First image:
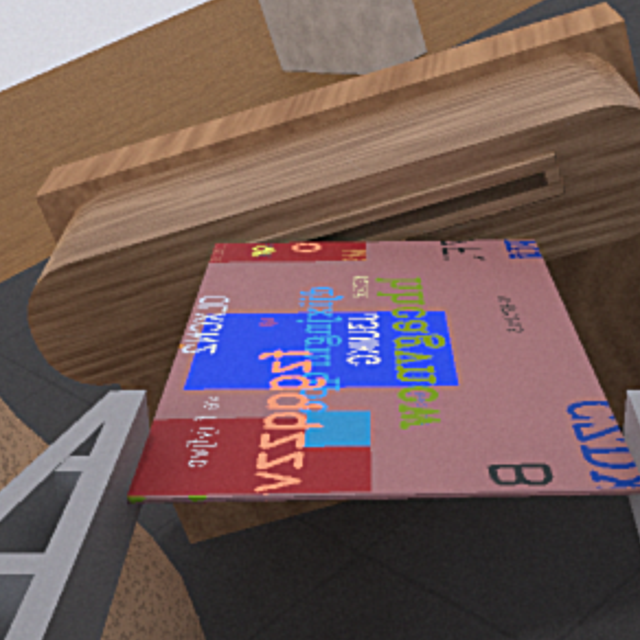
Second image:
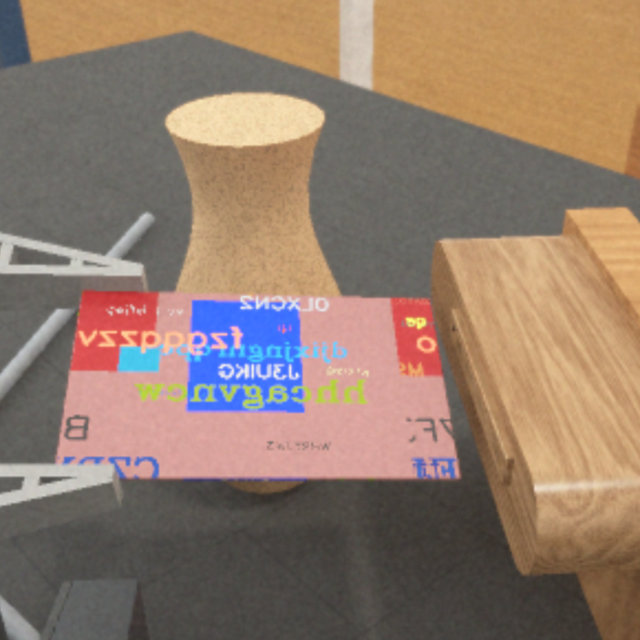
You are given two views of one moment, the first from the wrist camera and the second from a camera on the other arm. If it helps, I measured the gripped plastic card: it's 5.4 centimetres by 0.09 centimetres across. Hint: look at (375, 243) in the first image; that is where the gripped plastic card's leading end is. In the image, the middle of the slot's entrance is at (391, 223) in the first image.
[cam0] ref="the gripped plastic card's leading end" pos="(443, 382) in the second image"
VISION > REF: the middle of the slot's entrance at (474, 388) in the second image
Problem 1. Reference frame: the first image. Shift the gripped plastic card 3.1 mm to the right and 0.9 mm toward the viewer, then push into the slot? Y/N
No. Tilt the gripped plastic card's tail end 4° away from the viewer, pivoting on its tip. Turn it 16° anticlockwise, as seen from its tail end. Then make that move, and slide it straight in.
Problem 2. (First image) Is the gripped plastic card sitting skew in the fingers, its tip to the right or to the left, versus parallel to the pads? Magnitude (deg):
Left, 2°
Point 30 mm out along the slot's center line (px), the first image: (400, 294)
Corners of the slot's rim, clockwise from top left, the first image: (237, 260), (544, 171), (548, 185), (242, 274)
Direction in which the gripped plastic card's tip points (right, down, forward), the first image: [-0.03, -0.35, 0.94]
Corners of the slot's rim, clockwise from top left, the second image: (452, 322), (502, 460), (500, 470), (451, 330)
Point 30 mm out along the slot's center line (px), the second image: (346, 394)
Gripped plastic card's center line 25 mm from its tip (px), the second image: (338, 381)
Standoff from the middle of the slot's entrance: 6.5 mm
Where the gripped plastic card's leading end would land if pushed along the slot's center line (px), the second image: (471, 381)
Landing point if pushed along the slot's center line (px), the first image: (374, 229)
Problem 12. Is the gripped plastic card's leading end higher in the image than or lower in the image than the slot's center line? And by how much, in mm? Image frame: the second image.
Higher, 1.6 mm
